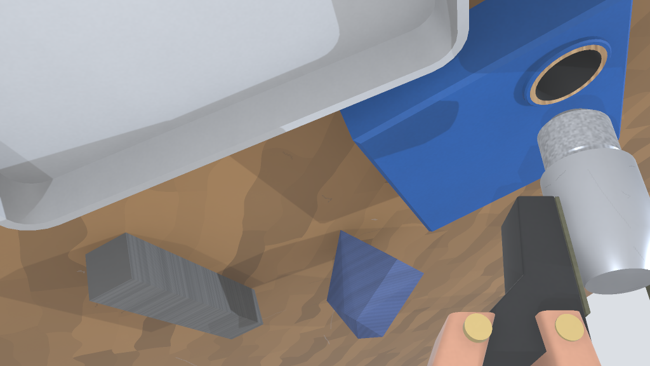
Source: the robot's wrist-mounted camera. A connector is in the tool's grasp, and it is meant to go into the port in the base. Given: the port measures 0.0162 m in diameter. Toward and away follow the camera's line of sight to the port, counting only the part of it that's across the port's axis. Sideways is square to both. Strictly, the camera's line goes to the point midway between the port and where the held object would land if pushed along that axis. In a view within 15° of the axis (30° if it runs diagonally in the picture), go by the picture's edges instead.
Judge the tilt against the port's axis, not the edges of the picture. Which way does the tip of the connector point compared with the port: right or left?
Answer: Right

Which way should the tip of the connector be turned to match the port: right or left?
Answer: Left

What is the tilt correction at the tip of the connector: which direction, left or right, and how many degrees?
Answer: Left, 13°

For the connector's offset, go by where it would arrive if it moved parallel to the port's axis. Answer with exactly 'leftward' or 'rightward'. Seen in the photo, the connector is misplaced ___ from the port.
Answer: leftward

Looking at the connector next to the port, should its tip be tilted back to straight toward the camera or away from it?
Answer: Its tip should be tilted back toward the camera.
